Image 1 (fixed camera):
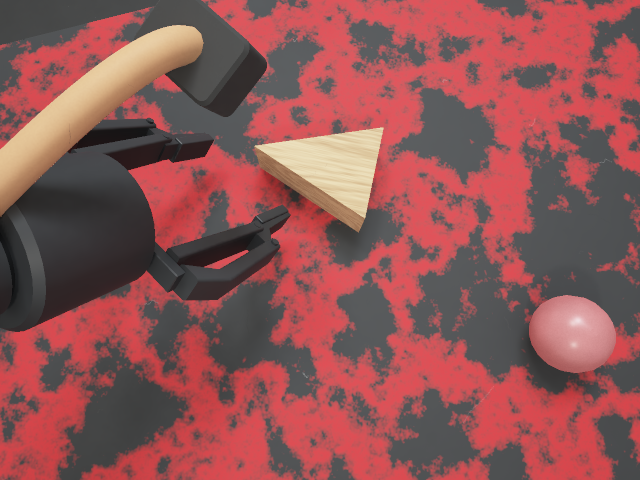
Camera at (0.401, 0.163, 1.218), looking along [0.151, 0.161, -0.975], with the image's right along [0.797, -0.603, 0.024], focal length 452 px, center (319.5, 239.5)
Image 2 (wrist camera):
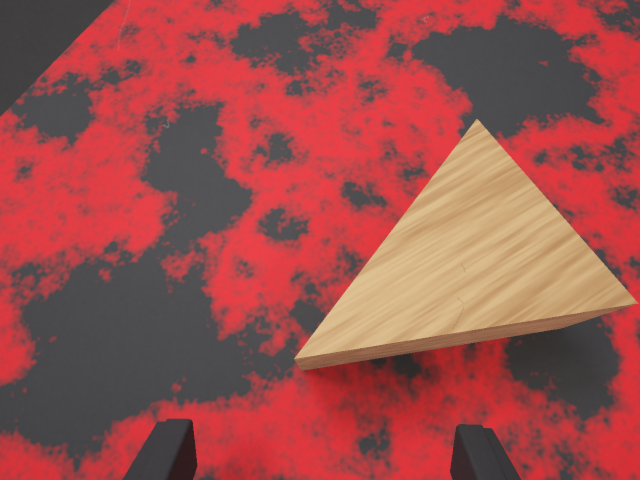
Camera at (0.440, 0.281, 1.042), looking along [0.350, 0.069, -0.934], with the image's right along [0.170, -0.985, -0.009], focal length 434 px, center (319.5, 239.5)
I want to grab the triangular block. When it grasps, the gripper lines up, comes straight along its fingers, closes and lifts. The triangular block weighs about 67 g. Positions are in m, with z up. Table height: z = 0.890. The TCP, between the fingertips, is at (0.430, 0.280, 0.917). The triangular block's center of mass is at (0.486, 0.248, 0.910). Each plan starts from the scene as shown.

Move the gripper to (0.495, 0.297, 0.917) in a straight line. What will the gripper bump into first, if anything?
The triangular block

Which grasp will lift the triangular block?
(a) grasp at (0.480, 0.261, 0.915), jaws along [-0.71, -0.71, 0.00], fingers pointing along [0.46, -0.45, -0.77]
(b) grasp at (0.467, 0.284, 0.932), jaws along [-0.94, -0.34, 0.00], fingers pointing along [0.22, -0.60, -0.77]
(a)

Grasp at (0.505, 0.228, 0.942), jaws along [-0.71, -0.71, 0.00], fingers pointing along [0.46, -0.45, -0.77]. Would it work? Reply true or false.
false
